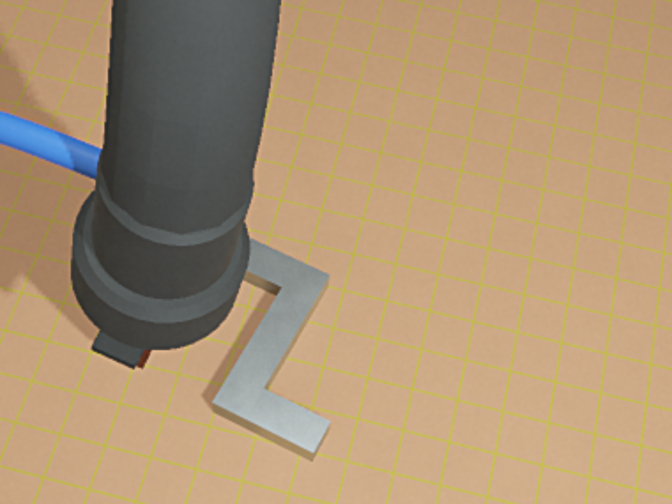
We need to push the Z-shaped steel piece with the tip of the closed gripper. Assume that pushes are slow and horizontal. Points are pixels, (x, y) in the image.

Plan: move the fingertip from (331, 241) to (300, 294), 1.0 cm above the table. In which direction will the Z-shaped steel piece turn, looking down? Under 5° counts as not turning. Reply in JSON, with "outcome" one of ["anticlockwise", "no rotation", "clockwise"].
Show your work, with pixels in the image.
In the image, it goes mostly down.
The center of mass is at (272, 341).
The push's line passes through the center of mass.
Pushing down, through the center of mass, slides it with almost no turn.
Answer: {"outcome": "no rotation"}
